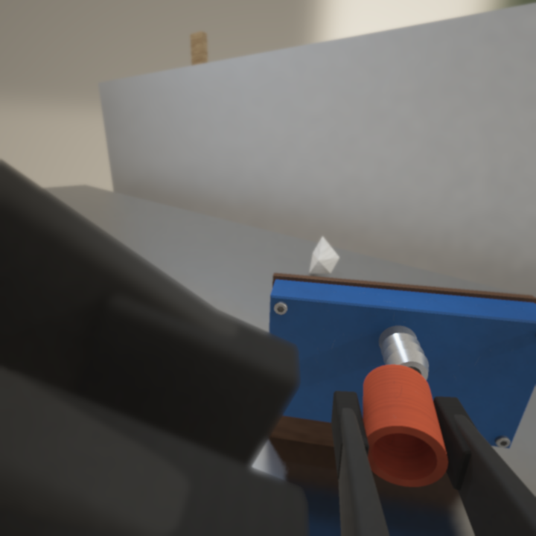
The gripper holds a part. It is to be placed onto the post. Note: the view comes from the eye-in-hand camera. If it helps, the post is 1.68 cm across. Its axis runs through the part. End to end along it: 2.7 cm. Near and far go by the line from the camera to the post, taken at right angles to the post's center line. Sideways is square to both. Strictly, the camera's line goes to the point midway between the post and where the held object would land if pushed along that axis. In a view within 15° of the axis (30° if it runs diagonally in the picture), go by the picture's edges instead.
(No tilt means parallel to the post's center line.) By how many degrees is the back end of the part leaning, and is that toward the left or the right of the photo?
6°, toward the left.

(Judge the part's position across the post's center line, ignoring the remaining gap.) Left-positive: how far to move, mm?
-6.8 mm

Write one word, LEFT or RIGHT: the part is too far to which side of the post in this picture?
LEFT

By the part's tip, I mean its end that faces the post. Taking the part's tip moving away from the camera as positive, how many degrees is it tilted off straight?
3°

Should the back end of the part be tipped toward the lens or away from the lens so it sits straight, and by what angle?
Away from the lens, 3°

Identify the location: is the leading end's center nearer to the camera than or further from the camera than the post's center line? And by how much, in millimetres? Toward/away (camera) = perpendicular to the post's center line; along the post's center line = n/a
5.9 mm nearer

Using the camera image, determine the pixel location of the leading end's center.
(395, 390)

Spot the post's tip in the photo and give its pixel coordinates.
(410, 375)

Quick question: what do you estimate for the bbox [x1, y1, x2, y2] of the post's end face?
[392, 361, 427, 388]

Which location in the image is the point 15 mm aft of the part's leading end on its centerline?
(399, 422)

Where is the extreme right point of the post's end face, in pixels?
(427, 371)

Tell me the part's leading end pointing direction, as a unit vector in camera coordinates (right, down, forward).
[0.27, -0.33, 0.90]

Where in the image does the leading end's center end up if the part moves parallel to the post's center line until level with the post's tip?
(388, 367)
